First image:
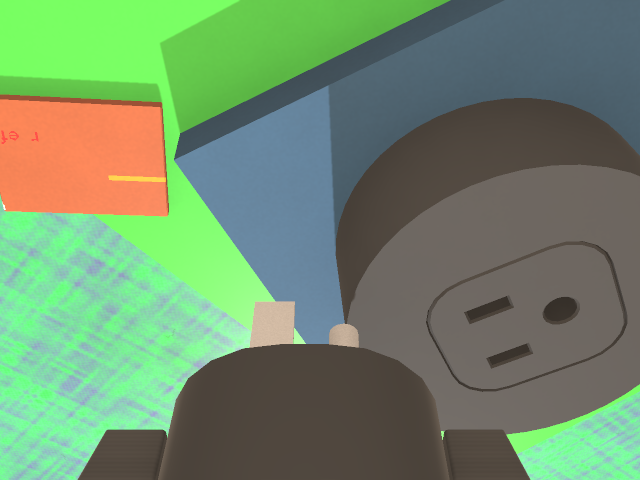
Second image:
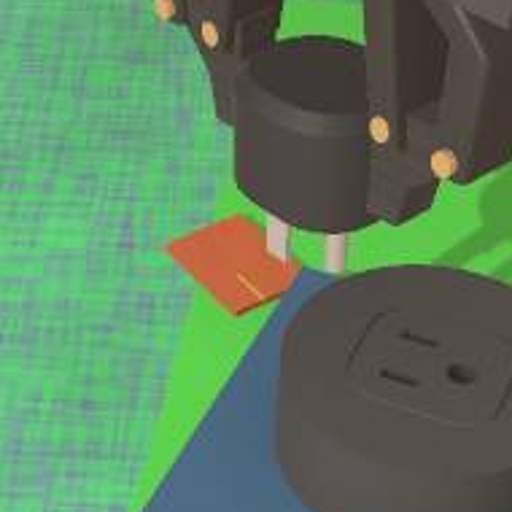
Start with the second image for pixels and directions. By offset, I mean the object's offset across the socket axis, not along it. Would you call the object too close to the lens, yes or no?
No
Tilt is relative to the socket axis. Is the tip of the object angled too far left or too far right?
Too far right
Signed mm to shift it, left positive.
-27 mm
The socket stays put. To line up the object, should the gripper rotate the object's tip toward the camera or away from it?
Rotate the tip 2° away from the camera.
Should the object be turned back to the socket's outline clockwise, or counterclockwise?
counterclockwise
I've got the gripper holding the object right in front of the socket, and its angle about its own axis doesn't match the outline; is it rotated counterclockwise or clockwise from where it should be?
It's rotated 26° clockwise from where it should be.
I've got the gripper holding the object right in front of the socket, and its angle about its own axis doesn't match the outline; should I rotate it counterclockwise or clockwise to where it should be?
Rotate it 26° counterclockwise.
